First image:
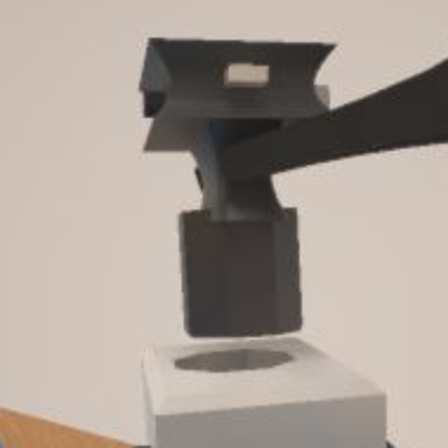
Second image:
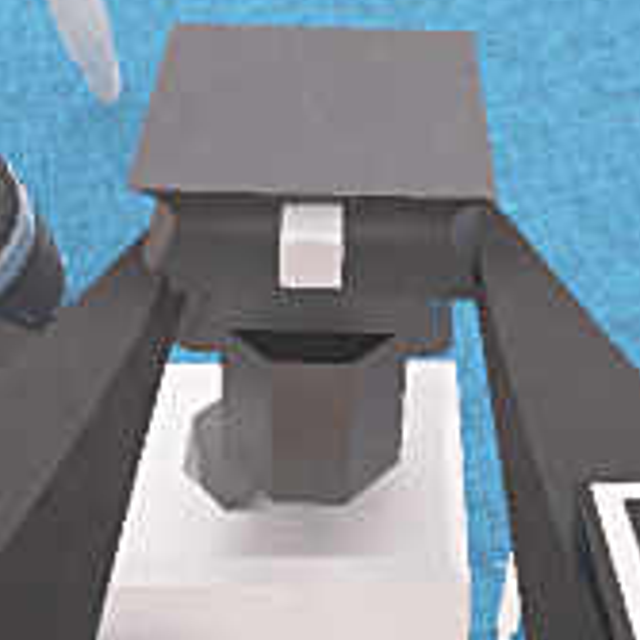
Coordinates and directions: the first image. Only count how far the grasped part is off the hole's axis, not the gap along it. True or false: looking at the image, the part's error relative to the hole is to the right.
True
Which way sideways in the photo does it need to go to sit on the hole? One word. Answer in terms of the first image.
left
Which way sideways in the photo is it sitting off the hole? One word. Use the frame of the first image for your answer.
right
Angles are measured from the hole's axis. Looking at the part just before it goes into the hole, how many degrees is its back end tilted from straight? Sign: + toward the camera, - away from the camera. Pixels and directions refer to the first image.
-3°
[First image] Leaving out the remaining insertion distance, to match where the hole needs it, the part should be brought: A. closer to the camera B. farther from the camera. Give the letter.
A
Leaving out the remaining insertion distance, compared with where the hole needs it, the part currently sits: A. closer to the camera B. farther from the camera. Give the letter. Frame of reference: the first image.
B
